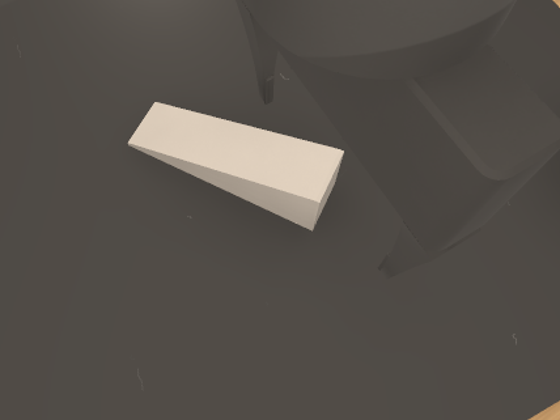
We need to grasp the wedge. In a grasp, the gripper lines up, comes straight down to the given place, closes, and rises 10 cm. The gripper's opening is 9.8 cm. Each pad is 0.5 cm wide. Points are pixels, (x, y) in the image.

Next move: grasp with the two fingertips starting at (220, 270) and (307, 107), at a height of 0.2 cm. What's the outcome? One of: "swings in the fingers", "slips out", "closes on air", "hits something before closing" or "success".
success
